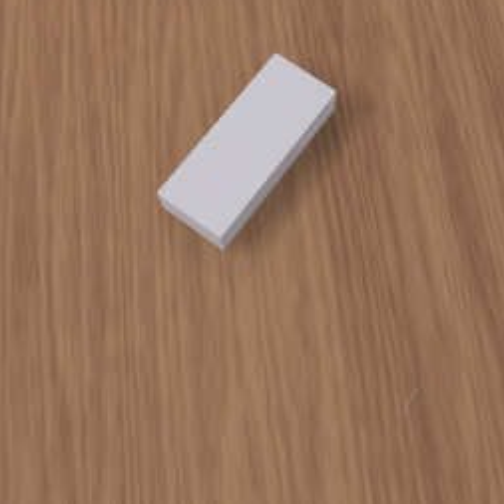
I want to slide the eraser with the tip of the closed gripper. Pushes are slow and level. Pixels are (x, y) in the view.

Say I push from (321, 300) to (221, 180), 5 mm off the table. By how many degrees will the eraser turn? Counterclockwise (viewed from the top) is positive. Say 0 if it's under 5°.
-20
